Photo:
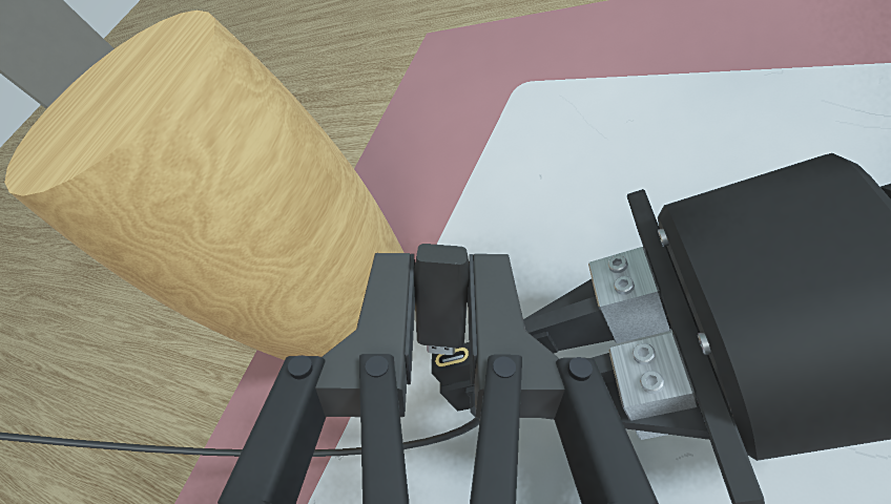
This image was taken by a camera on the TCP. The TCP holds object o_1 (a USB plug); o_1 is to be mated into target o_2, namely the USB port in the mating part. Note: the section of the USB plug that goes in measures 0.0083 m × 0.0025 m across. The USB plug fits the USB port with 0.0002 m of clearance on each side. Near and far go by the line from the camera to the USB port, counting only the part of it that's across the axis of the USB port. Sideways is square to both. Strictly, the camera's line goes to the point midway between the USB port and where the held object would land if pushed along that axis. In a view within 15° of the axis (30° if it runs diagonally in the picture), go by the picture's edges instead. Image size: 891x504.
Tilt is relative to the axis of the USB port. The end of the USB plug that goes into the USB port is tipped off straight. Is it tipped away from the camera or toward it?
away

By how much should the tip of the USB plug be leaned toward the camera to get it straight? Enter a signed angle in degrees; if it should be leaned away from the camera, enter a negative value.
15.2°

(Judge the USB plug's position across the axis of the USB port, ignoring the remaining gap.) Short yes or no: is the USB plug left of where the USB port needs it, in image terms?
Yes

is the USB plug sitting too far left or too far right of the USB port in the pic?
too far left

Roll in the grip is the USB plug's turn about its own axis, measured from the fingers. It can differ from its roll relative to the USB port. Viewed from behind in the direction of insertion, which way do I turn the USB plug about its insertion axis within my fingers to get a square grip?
Anticlockwise

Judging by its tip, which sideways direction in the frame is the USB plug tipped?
Left

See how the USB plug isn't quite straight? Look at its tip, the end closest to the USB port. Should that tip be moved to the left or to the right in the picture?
Right

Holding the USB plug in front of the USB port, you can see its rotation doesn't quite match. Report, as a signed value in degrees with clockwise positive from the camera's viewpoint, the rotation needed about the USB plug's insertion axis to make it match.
-5.3 degrees

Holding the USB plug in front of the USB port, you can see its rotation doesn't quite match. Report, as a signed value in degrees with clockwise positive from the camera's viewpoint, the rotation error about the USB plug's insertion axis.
+5.3 degrees

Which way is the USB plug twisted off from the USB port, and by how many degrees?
Clockwise, 5.3°
